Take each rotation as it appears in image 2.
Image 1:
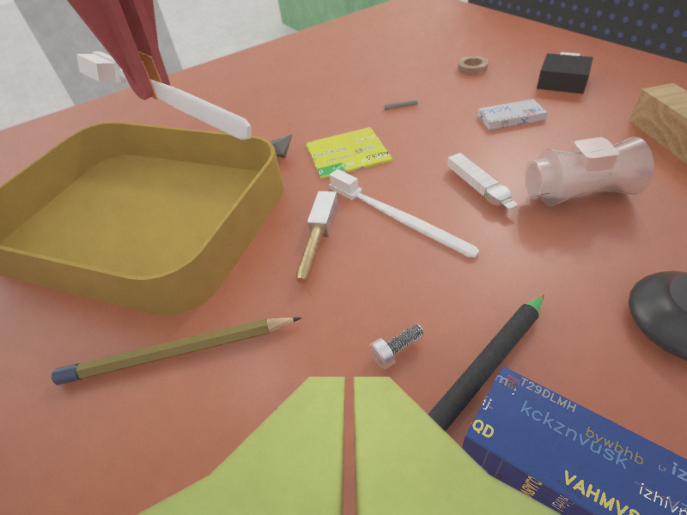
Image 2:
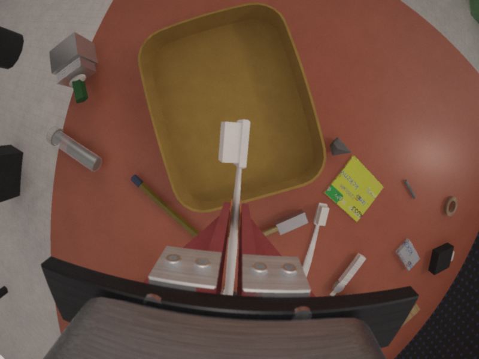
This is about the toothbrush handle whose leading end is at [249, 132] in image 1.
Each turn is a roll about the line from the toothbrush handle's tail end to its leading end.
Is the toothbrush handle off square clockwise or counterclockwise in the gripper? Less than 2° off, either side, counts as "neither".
counterclockwise

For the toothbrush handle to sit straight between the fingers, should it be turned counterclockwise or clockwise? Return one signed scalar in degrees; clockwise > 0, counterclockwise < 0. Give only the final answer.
18.7

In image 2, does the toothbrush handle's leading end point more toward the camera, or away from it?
away
